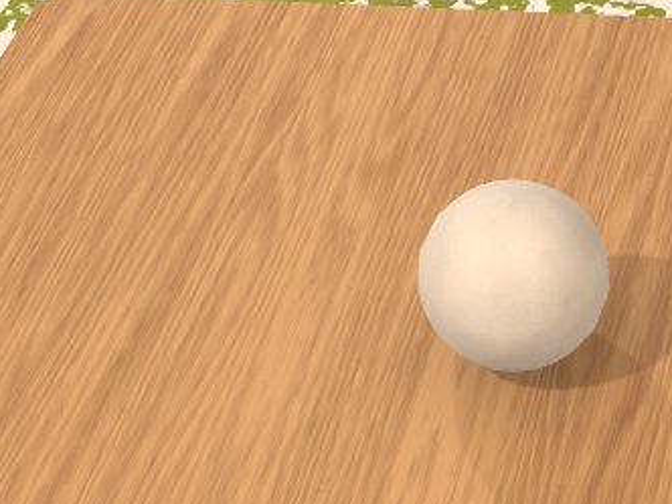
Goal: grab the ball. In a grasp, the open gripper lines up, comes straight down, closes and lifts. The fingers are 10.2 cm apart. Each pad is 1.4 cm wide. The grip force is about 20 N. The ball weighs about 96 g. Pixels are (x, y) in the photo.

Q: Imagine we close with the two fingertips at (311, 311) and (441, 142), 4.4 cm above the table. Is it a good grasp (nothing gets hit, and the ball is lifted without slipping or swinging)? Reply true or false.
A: false
